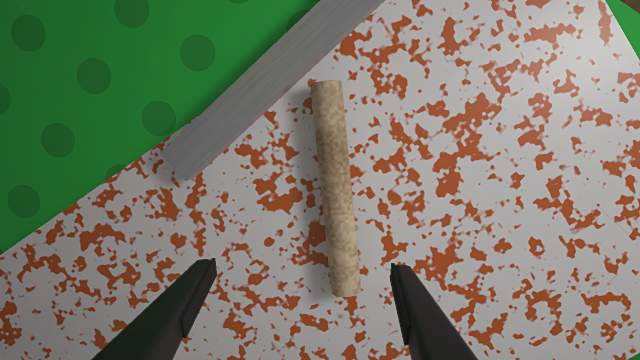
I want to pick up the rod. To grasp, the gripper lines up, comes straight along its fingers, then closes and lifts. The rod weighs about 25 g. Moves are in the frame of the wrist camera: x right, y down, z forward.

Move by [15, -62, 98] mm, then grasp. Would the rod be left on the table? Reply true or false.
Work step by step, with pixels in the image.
Open fingertips: [283, 130] and [384, 131]
Their height above the table: 19 mm
Way in: clear.
The fingers overlap it by 2 mm from their tips.
They meet a corner or a slope.
That's too steep for friction to hold.
Answer: true
